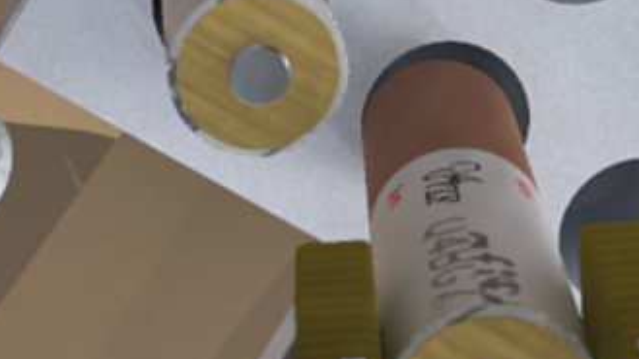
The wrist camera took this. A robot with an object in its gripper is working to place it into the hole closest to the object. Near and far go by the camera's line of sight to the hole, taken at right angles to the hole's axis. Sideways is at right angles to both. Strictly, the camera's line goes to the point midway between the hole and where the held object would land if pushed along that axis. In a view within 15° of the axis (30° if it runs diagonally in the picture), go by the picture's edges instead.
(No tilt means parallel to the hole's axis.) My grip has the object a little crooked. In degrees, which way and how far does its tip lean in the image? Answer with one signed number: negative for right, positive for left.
-6°

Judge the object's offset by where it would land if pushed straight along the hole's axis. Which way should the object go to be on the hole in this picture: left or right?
right
